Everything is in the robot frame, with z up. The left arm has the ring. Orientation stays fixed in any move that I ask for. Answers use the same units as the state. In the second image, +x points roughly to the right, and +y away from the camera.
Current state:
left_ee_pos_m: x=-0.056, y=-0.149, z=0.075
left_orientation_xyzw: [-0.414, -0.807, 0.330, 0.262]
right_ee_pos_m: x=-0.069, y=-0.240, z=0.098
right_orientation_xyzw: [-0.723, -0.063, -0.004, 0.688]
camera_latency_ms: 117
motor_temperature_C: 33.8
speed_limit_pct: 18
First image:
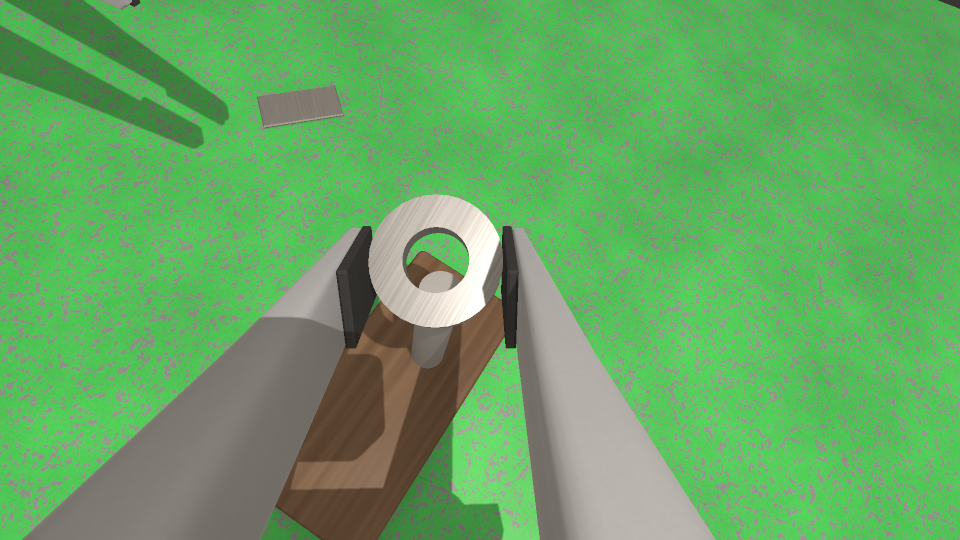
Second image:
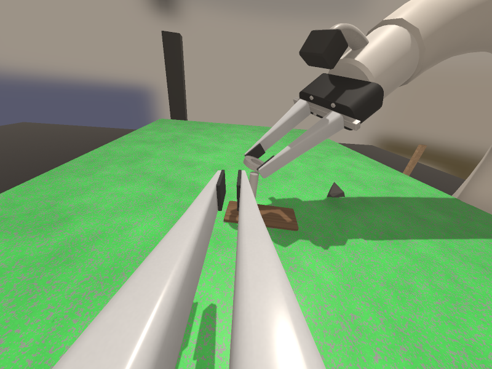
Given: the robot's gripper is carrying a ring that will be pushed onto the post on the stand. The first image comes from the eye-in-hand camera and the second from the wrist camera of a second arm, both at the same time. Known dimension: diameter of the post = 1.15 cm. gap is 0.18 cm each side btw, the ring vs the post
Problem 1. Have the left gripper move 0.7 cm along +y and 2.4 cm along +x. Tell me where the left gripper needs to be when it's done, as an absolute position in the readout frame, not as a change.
x=-0.032, y=-0.142, z=0.075
